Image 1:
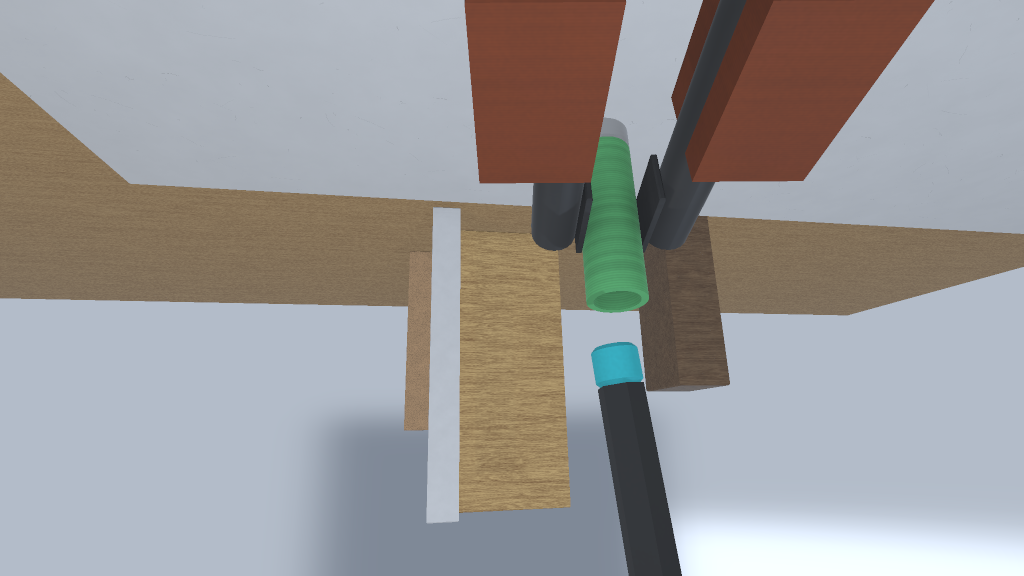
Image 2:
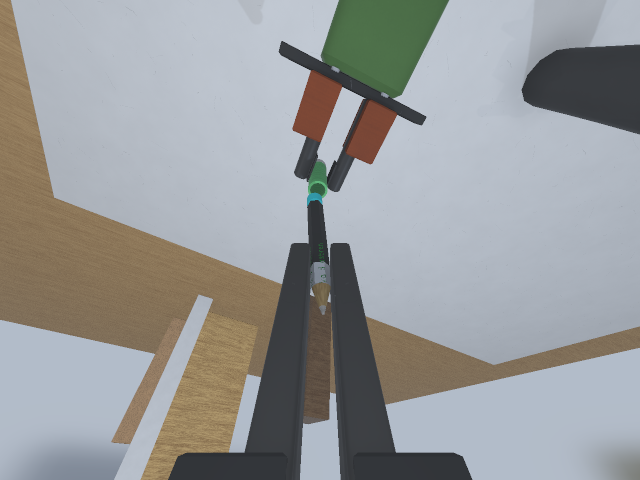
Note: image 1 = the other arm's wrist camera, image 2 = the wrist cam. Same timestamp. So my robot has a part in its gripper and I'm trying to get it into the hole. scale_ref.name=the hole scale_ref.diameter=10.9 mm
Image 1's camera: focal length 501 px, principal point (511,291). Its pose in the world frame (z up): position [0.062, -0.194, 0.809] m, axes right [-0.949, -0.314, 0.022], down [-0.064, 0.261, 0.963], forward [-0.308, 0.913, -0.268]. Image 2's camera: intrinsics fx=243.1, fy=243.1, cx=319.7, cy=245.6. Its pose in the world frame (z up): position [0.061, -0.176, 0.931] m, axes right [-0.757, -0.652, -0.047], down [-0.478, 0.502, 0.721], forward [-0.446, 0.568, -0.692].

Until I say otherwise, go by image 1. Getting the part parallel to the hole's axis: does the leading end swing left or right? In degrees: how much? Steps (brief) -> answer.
Leading end at (613,346)
30 mm back along its center line: (639,488)
If it were straight, that would be at (626,489)
The difference has a component of 12.5 px right
At about 5.05 px/mm, that's 12.5 / 5.05 = 2.5 mm
Its tail end leans asin(2.5 / 30) = 5° that way, so its leading end points left
Answer: Right, 5 degrees
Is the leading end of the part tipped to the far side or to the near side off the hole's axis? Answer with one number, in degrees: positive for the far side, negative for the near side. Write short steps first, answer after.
If it were straight, the part would be seen about 72° from end-on
It's seen about 79° from end-on
Its tail end leans 79 - 72 = 7° to the far side, so its leading end points to the near side
Answer: -7
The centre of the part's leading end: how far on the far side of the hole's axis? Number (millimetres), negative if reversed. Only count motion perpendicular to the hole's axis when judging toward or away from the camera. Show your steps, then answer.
Image 1: leading end at (613,346), hole at (617,300)
Image 2: leading end at (314,198), hole at (317,190)
Let g be the gap along the axis, d the offset away from image 1's camera, and s the offset to the right in image 1
s ≈ -1.9 mm
In image 1 it looks 10.1 mm out along the axis: 0.92 g + 0.4 d = 10.1
In image 2 it looks 5.5 mm out along the axis: 0.41 g + 0.9 d + 0.14 s = 5.5
Solving: g = 10.2 mm, d = 1.8 mm
Answer: 1.8
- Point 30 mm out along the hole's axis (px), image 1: (631,434)
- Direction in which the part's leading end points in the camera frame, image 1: [-0.11, -0.94, 0.33]
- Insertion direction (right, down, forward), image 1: [0.00, -0.91, 0.42]
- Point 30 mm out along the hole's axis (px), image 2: (317,210)
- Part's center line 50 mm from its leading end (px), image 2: (318,250)
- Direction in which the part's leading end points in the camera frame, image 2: [-0.06, -0.70, 0.71]
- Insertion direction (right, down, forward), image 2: [0.00, -0.60, 0.80]
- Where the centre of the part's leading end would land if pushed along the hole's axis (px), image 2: (314,192)
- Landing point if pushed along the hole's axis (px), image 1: (609,304)
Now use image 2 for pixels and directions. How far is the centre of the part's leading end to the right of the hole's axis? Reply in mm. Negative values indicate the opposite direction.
-2.1
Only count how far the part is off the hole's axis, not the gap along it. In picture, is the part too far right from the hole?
No
